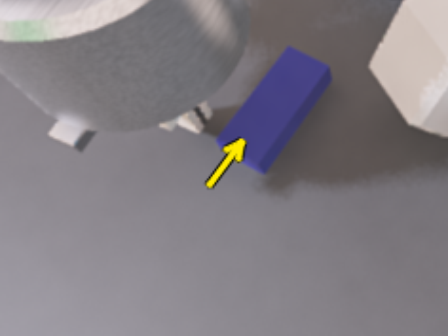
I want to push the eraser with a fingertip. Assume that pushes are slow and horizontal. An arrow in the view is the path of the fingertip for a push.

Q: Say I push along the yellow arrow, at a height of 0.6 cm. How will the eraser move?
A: It slides along with almost no turn.
